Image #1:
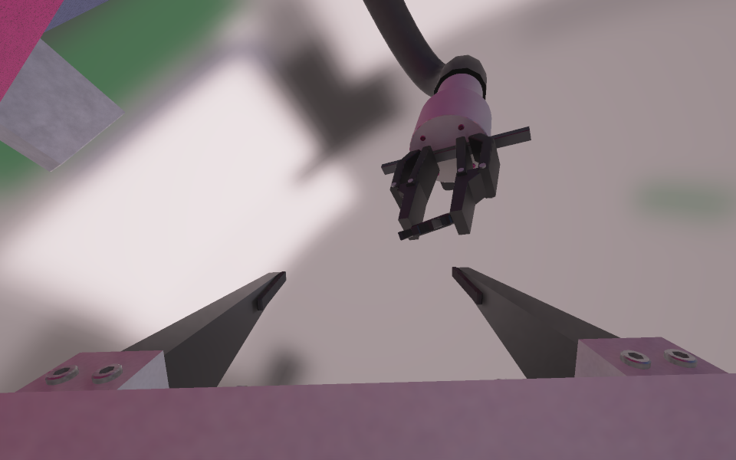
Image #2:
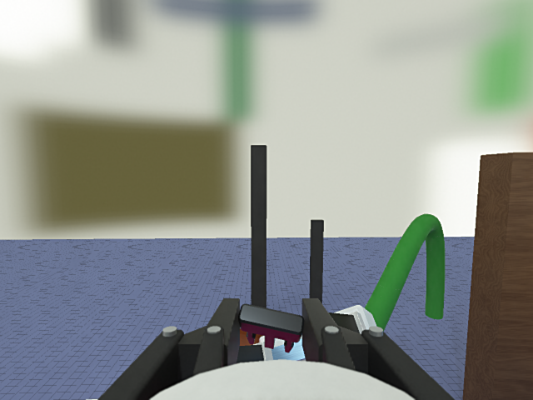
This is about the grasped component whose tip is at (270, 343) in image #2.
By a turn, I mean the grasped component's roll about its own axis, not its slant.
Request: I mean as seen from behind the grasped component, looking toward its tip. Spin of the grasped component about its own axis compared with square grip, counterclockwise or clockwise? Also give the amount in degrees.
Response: 12 degrees clockwise

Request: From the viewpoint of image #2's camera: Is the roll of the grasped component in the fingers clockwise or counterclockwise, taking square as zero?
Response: clockwise

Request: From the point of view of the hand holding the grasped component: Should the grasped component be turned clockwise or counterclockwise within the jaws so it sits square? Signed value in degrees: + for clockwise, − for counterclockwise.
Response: -12

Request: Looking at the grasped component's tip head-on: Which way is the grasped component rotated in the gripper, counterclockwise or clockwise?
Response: counterclockwise
